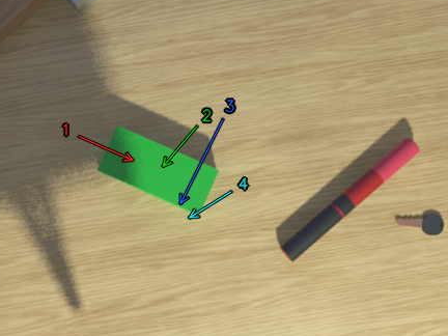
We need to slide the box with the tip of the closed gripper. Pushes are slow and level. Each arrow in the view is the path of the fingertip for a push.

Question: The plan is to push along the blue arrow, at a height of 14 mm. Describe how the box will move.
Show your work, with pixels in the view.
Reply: The push goes from (222, 119) to (180, 203).
In the view, it goes mostly down.
The center of mass is at (158, 171).
The push's line passes right of the center of mass.
Pushing down, right of the center of mass, turns it clockwise.
Answer: It slides, and turns clockwise by about 45° (seen from above).
